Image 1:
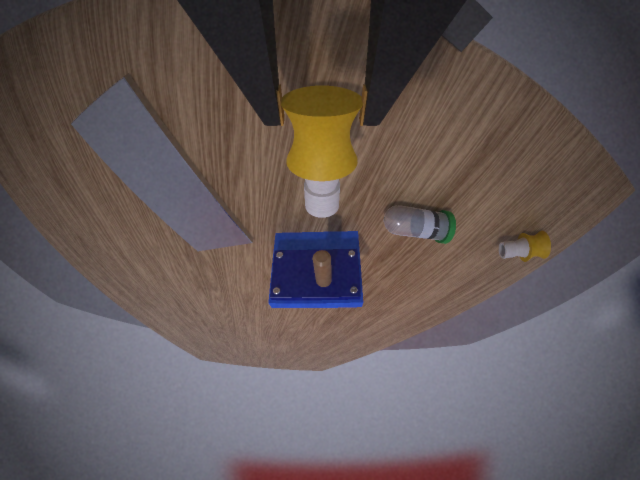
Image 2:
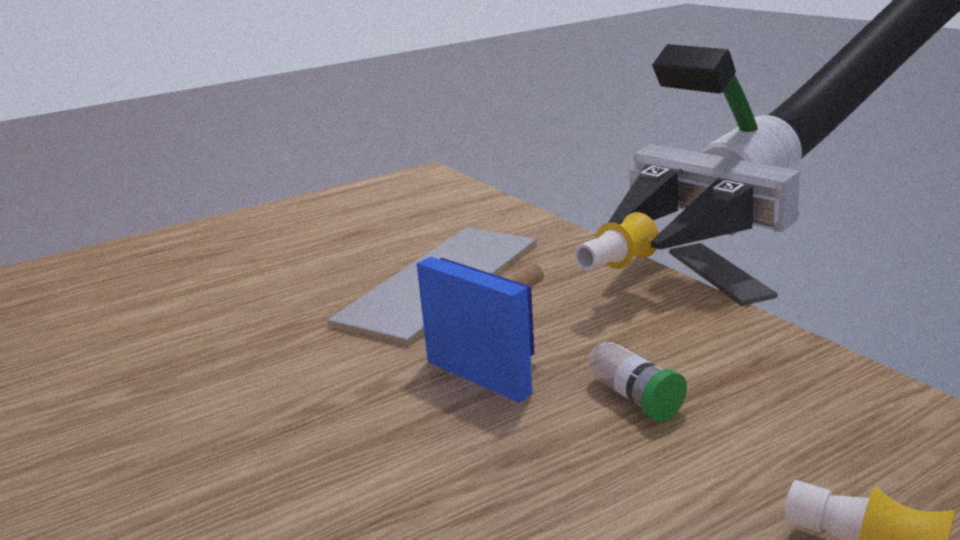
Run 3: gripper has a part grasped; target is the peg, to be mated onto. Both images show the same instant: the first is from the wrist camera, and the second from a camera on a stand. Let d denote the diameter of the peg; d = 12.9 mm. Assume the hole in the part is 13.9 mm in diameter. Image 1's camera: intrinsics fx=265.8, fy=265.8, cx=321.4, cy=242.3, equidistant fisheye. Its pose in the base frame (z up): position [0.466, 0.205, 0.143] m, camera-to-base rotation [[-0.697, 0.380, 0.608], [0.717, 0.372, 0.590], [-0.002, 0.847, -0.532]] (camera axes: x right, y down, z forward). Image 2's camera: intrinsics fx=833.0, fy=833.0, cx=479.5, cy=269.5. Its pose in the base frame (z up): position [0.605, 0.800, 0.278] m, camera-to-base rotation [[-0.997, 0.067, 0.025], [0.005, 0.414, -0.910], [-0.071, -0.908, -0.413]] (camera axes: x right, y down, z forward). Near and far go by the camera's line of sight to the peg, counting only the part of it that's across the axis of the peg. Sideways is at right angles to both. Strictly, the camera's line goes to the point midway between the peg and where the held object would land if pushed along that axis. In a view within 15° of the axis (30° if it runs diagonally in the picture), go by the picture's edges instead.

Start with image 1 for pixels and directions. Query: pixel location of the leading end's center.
(322,205)

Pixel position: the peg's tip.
(321,256)

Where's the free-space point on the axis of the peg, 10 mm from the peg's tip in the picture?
(321,249)

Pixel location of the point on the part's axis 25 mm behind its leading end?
(322,170)

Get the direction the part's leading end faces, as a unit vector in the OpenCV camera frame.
[0.00, 0.59, 0.80]

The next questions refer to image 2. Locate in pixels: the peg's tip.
(538,272)

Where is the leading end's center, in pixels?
(585,257)

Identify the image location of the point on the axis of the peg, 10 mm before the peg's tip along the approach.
(548,266)

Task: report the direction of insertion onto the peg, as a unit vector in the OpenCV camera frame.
[-0.68, 0.35, -0.64]

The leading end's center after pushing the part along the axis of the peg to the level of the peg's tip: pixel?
(541,282)

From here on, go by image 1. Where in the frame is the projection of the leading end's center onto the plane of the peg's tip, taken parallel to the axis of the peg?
(324,248)

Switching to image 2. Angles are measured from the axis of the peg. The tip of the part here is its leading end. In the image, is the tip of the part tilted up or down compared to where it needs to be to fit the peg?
up

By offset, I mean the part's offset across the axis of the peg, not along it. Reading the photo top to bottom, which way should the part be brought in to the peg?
Toward the top

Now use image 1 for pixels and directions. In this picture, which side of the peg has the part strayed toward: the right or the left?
It has strayed toward the right.

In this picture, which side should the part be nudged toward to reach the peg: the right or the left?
It should be nudged toward the left.
